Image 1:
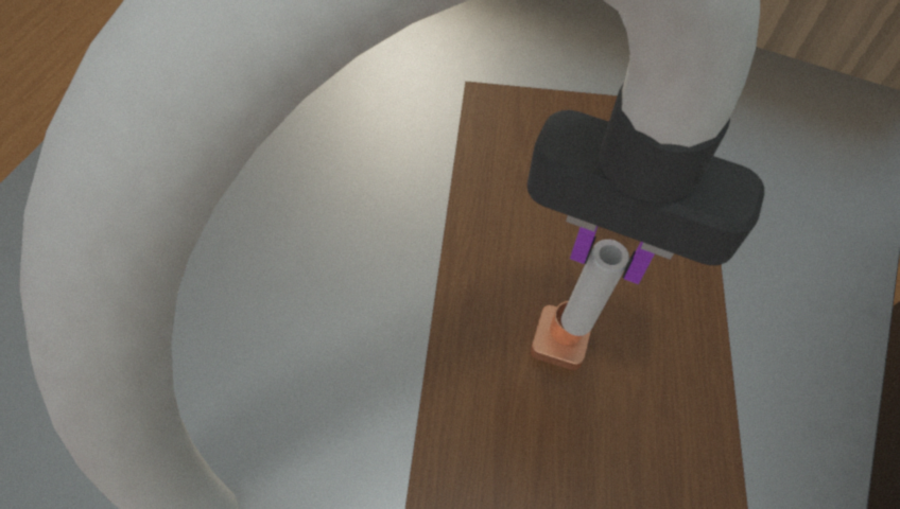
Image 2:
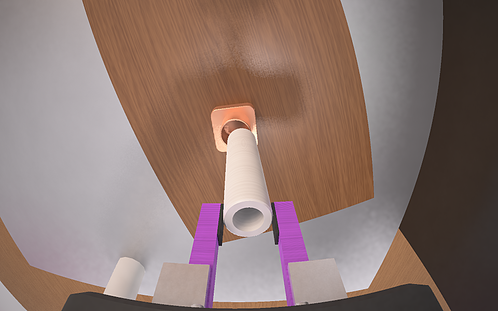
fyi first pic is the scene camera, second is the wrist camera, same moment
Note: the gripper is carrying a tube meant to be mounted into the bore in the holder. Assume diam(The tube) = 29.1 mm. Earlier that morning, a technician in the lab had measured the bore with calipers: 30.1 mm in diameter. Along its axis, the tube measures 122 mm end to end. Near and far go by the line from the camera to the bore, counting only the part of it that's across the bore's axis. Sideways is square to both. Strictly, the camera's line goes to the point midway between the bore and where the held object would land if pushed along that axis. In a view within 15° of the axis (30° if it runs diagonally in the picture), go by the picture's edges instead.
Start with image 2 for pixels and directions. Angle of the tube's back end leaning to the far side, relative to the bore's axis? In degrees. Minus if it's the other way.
0
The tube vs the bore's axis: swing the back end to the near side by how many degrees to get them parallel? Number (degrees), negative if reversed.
0
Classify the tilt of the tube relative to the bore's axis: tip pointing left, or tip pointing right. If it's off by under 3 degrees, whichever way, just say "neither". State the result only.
neither
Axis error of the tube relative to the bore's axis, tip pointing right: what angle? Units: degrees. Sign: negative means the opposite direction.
-2
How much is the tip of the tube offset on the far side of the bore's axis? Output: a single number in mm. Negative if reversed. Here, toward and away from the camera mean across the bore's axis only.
5.8
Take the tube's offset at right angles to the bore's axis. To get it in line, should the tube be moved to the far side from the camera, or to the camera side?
To the camera side, 5.8 mm.
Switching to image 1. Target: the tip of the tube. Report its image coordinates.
x=577, y=321
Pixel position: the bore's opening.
x=571, y=316
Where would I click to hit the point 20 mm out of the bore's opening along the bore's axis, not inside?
x=575, y=306
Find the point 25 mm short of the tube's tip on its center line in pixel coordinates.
x=583, y=309
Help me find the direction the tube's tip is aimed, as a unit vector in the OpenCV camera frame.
[-0.06, 0.51, 0.86]
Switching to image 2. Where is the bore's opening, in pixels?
x=235, y=134
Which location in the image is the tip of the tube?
x=241, y=141
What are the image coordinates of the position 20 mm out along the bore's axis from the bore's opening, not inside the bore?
x=234, y=141
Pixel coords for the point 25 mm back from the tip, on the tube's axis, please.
x=242, y=151
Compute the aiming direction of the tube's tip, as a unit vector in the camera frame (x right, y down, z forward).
[-0.04, -0.41, 0.91]
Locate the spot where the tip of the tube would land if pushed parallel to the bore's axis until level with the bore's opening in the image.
x=241, y=139
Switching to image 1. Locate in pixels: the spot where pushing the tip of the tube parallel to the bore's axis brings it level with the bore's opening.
x=576, y=324
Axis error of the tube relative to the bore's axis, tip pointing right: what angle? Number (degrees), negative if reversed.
-2
